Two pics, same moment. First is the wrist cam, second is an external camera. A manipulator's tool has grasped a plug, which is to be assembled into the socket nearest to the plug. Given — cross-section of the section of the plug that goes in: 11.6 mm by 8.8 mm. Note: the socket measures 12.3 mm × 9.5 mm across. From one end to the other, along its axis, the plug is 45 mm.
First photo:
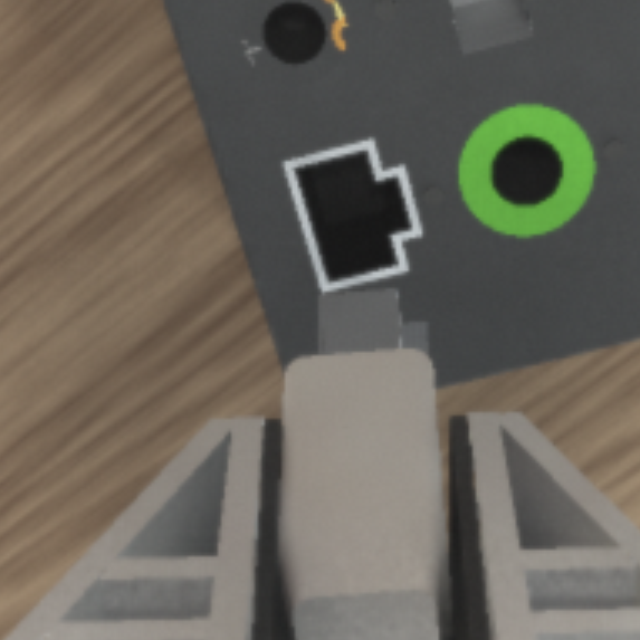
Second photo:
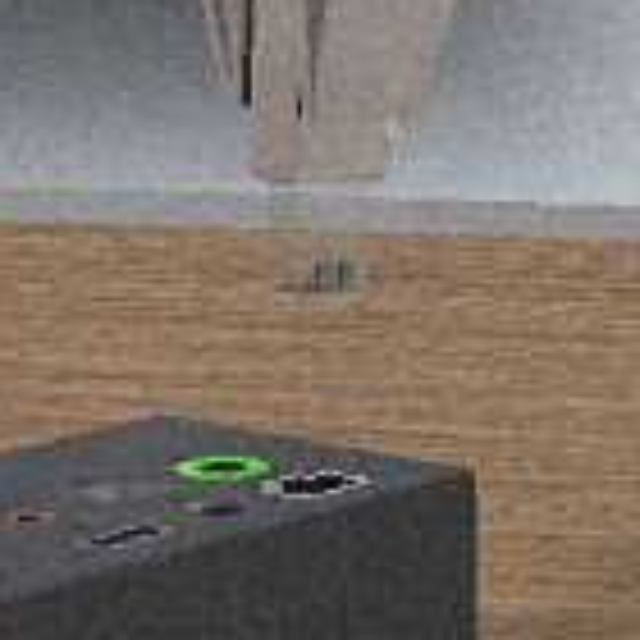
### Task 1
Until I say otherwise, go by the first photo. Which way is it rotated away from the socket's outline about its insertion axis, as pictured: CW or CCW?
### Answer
CW
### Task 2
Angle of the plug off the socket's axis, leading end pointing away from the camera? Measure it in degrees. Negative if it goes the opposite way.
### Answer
-3.1
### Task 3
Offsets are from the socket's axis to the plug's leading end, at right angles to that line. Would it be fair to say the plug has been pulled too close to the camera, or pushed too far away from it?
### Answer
pushed
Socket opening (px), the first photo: (347, 217)
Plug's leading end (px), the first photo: (364, 350)
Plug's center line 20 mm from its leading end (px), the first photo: (367, 477)
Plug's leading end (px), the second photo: (316, 287)
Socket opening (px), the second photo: (317, 485)
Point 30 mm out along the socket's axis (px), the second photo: (312, 268)
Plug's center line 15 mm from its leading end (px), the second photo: (319, 177)
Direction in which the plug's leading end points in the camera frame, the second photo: [-0.03, 0.97, 0.24]
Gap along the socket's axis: 27 mm
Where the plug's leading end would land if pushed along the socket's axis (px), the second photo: (320, 483)
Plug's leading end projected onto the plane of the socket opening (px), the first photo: (357, 228)
